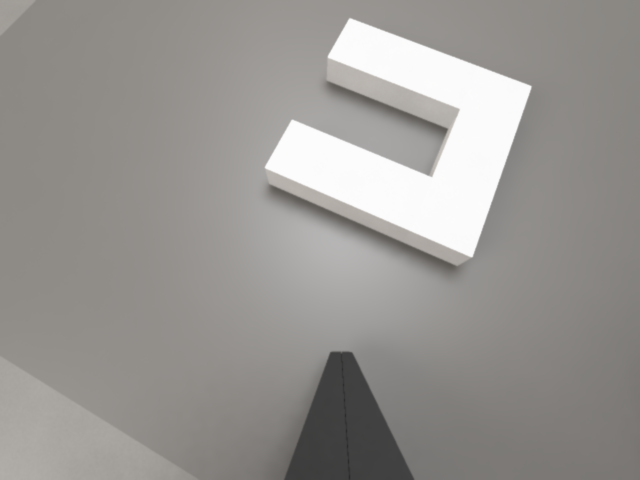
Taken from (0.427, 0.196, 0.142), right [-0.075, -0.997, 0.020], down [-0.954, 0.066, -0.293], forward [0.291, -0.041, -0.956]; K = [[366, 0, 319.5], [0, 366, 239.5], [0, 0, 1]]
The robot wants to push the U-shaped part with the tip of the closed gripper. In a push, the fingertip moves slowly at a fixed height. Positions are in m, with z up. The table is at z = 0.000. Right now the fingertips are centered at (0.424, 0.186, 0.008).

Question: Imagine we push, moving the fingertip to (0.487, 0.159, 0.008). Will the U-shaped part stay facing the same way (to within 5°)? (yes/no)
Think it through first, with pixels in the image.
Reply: The push goes from (340, 356) to (393, 188).
In the image, it goes mostly up.
The center of mass is at (411, 139).
The push's line passes through the center of mass.
Pushing up, through the center of mass, slides it with almost no turn.
Answer: yes

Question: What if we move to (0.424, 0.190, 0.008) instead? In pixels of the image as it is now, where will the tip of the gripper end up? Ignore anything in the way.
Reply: (330, 357)
